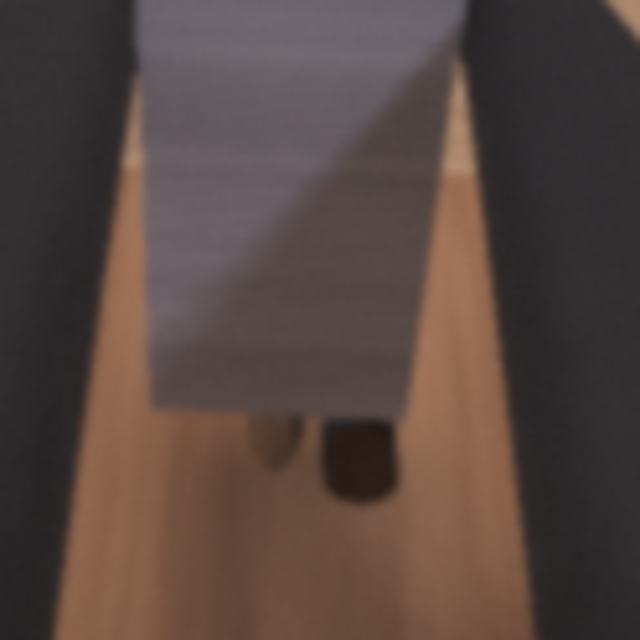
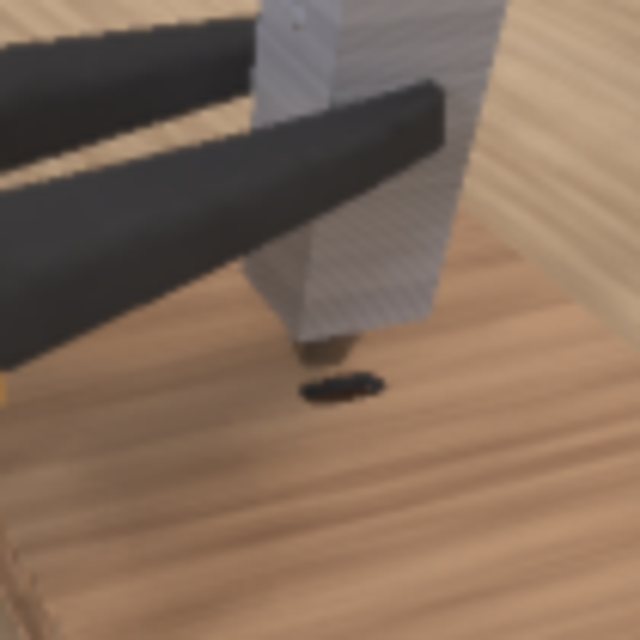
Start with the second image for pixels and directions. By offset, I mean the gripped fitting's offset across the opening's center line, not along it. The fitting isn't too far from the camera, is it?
Yes, it is.
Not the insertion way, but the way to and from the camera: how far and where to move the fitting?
6 mm closer to the camera
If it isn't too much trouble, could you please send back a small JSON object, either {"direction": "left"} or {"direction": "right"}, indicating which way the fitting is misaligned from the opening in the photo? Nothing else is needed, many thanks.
{"direction": "left"}
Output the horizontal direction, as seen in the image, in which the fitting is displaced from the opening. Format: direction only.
left
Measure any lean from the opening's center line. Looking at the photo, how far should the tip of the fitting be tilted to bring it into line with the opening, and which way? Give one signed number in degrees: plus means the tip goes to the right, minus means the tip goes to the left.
2°
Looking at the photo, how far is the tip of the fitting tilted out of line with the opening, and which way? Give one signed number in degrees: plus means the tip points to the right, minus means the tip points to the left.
-2°
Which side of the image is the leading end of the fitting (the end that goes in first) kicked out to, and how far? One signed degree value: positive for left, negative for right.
2°
